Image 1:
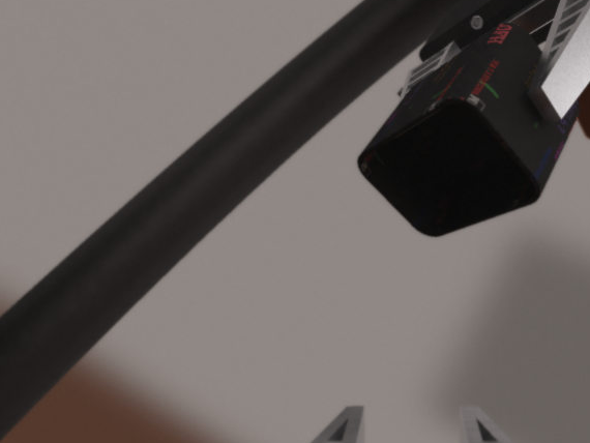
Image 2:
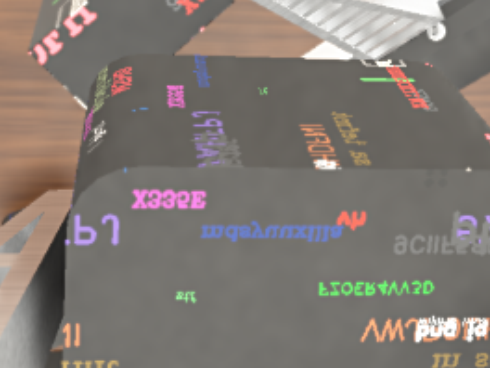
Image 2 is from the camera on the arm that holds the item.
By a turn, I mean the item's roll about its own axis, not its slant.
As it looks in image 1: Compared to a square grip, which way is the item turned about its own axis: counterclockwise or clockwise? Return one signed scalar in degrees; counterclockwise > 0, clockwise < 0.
4

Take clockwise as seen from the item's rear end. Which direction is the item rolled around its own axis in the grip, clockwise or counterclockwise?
clockwise

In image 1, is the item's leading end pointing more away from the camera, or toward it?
toward
